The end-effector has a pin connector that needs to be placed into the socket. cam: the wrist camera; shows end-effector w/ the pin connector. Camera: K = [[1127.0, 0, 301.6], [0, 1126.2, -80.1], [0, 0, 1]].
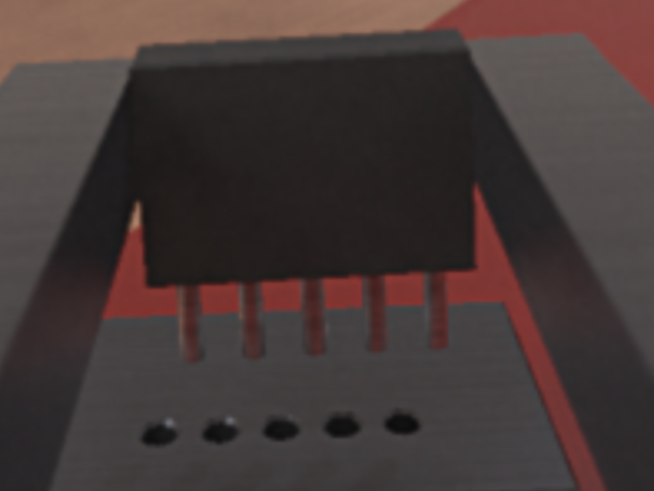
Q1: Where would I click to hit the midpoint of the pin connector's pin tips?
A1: x=315, y=349
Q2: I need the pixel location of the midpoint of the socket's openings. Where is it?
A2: x=281, y=427
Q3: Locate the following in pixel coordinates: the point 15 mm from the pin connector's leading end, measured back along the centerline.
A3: x=306, y=179
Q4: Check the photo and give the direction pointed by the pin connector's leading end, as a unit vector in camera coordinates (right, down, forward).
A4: [0.05, 0.98, 0.17]
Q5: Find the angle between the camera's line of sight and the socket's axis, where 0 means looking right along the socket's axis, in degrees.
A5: 54.2
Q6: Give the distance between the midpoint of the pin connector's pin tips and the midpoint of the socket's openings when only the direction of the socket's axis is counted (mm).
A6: 6.5
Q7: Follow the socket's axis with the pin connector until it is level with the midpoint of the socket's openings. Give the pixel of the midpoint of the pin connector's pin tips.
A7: x=316, y=418
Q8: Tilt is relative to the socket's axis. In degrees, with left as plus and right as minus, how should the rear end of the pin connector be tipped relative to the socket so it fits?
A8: -1.5°
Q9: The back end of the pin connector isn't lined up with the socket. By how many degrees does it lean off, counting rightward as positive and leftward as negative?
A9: -1.5°
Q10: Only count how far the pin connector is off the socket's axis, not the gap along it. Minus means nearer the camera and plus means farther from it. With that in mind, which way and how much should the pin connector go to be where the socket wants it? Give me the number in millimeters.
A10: -0.9 mm
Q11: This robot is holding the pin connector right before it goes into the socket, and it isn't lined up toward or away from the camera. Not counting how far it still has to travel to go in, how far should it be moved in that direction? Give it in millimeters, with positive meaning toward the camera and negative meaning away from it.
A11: +0.9 mm
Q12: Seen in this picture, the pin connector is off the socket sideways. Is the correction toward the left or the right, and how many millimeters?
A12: Toward the left, 3.0 mm
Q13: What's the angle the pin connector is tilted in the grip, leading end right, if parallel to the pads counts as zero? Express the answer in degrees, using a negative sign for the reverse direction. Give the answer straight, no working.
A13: 0.0
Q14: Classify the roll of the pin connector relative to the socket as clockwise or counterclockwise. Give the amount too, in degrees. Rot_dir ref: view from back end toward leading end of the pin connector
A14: 1.3° clockwise
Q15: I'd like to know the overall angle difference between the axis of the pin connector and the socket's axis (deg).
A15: 2.5
